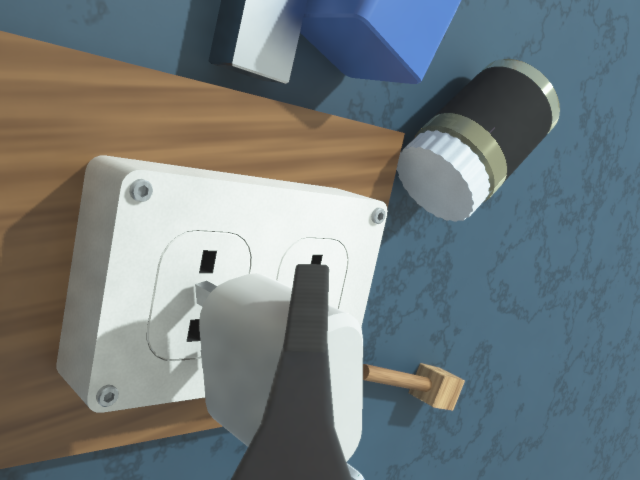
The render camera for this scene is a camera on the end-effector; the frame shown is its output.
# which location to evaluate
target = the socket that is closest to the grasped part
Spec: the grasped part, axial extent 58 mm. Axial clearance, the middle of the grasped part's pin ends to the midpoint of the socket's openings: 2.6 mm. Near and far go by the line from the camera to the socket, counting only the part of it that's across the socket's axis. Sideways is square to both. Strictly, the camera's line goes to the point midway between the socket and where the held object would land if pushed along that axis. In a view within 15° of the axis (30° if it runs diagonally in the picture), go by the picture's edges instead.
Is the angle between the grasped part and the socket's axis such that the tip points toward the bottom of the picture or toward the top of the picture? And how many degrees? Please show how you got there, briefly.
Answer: Tip at [203, 324]
30 mm back along its center line: [261, 361]
If it were straight, that would be at [260, 363]
The difference has a component of 2.3 px toward the top of the picture
At about 3.76 px/mm, that's 2.3 / 3.76 = 0.6 mm
Its tail end leans asin(0.6 / 30) = 1° that way, so its tip points toward the bottom of the picture
Final answer: down, 1 degree

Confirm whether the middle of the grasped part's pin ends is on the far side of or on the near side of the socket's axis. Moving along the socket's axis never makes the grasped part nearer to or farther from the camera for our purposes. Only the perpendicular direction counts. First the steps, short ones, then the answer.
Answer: Tip at [203, 324], socket at [201, 296]
Gap along the axis ≈ 2.6 mm
Pushed straight in, it lands at [199, 321]
Its miss has a component of 11.8 px to the far side
Scale that way ≈ 2.58 px/mm
Offset = 11.8 / 2.58 = 4.6 mm
Final answer: far side

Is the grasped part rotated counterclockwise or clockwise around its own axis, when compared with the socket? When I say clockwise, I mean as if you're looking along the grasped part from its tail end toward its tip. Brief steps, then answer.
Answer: Across its tip, its midline runs from [200, 281] to [206, 365]
Matched to the socket, that would run from [211, 280] to [195, 368]
So it's rolled about 16° counterclockwise
Final answer: counterclockwise
